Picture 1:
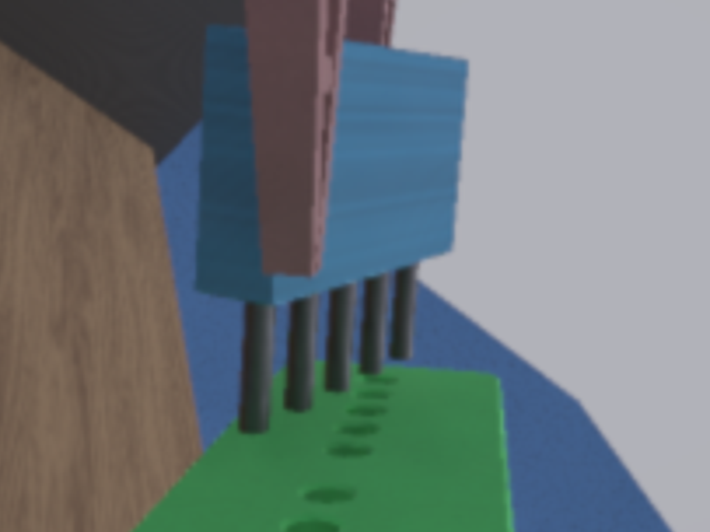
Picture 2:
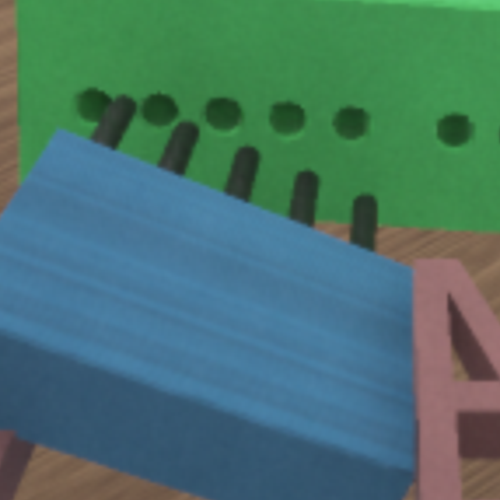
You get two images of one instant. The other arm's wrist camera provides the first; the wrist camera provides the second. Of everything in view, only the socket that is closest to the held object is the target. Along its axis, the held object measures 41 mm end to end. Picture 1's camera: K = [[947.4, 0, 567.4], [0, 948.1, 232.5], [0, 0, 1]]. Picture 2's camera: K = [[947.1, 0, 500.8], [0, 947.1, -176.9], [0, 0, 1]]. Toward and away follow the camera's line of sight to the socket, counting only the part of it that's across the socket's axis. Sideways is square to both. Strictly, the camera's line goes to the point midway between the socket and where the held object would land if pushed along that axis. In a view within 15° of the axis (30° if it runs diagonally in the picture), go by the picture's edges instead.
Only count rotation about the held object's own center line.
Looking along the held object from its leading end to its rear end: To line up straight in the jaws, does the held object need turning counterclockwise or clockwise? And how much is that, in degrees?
clockwise, 23 deg
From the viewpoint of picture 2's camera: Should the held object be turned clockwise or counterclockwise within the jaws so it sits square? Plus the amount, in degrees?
counterclockwise, 23 deg
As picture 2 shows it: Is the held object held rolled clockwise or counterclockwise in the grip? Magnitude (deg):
clockwise, 23 deg
